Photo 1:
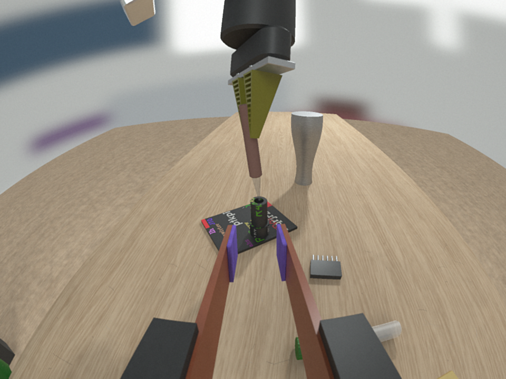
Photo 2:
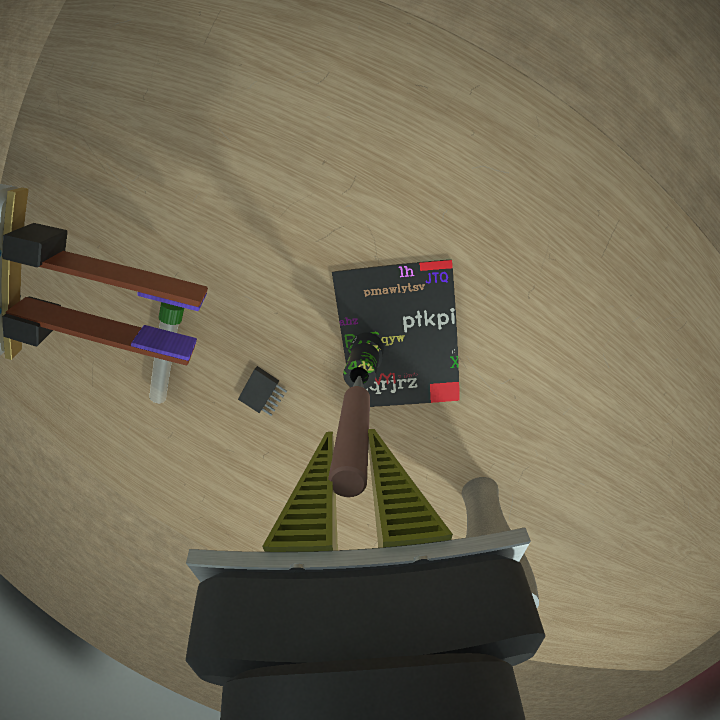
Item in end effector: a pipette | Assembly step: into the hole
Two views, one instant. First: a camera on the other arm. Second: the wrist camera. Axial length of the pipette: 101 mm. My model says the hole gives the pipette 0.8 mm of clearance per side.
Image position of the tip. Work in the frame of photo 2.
[359, 377]
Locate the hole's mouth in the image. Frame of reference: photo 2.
[359, 375]
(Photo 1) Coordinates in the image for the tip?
[259, 200]
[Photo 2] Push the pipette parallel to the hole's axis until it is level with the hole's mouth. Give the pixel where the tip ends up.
[359, 377]
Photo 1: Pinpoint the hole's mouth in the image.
[258, 200]
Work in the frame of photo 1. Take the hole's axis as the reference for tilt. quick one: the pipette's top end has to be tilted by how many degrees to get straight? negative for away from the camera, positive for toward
+2.7°
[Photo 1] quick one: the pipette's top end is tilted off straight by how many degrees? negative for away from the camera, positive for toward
-2.7°
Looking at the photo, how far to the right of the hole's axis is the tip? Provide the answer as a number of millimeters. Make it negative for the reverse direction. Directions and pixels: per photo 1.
1
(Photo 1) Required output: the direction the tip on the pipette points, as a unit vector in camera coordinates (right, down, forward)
[0.14, 0.89, 0.44]
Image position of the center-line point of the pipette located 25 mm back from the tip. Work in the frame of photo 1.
[256, 179]
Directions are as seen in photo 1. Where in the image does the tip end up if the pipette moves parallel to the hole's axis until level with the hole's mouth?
[259, 200]
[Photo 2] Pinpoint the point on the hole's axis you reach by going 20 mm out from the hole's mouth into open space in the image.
[354, 391]
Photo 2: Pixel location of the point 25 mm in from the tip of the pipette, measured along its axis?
[357, 394]
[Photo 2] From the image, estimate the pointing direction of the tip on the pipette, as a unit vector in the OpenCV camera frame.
[0.04, -0.31, 0.95]
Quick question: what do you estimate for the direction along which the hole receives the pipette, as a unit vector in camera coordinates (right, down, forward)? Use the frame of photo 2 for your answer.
[0.12, -0.38, 0.92]
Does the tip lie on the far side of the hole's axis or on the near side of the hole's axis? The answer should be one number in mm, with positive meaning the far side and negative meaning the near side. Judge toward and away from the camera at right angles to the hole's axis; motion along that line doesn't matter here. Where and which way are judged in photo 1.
0
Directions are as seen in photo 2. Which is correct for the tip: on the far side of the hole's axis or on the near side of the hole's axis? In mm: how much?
far side, 1 mm
